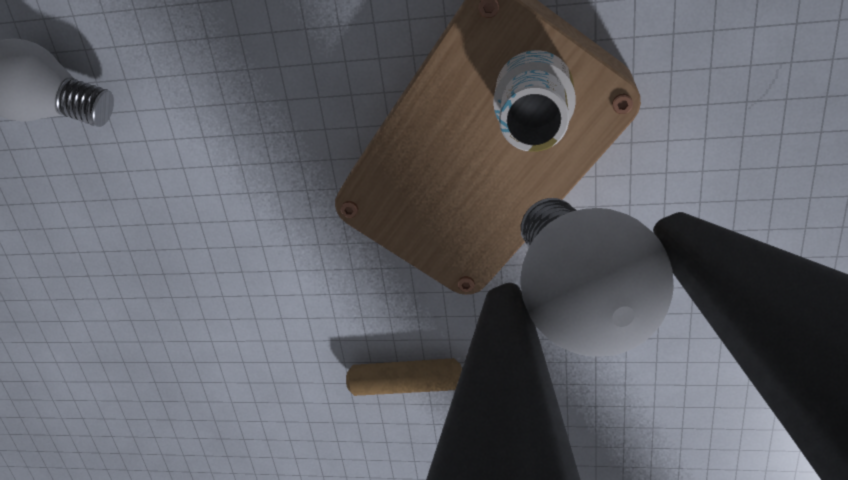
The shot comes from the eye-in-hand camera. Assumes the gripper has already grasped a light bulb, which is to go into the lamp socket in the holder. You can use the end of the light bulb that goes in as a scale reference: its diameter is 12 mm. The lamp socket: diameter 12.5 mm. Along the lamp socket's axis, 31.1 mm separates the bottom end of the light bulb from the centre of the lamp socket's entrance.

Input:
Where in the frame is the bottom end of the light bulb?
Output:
[548, 224]
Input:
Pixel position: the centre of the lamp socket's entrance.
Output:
[533, 120]
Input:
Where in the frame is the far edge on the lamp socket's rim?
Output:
[534, 145]
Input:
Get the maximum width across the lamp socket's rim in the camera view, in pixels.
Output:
55 px
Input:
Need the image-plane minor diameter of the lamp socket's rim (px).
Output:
51 px
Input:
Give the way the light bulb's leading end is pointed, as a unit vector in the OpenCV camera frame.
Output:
[-0.12, -0.37, 0.92]
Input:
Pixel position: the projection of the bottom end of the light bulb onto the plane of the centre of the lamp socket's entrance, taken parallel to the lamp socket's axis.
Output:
[547, 163]
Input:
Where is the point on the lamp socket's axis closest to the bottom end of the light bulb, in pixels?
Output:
[532, 174]
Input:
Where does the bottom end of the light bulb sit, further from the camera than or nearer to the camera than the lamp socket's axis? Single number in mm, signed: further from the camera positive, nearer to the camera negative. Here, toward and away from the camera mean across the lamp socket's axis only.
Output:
11
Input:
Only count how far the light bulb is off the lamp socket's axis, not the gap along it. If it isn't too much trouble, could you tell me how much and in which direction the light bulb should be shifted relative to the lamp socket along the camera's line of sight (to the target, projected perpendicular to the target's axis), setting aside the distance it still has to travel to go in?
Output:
11 mm toward the camera
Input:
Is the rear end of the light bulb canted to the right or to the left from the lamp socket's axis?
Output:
right
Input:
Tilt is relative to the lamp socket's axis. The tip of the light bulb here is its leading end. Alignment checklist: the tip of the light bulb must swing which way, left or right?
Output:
right
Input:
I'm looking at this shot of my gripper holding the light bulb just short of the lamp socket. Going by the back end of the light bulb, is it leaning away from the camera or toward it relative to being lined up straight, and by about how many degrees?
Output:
Toward the camera, 6°
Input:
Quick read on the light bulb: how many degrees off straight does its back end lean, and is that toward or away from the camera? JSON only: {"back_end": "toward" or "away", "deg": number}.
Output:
{"back_end": "toward", "deg": 6}
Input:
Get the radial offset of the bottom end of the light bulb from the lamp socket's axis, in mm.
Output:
11 mm
